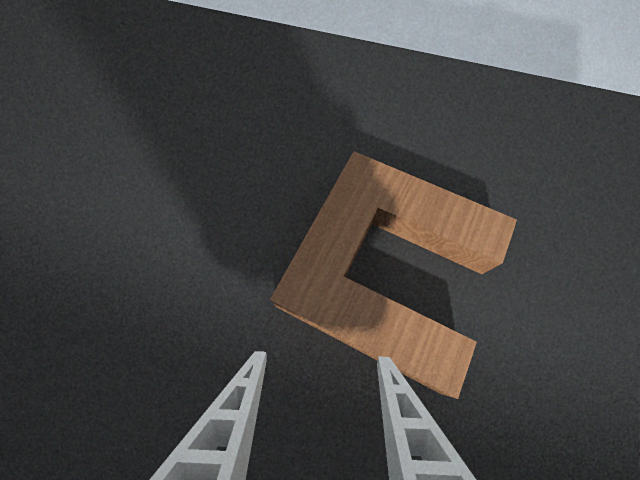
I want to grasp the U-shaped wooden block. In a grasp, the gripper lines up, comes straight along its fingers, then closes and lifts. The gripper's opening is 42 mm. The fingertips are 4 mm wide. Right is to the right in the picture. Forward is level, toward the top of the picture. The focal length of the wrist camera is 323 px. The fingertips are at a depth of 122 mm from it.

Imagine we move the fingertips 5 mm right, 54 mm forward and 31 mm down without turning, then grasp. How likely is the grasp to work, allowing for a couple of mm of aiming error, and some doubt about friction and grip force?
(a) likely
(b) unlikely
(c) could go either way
b

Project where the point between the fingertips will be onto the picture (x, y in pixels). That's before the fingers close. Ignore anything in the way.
[330, 248]

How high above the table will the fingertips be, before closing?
23 mm
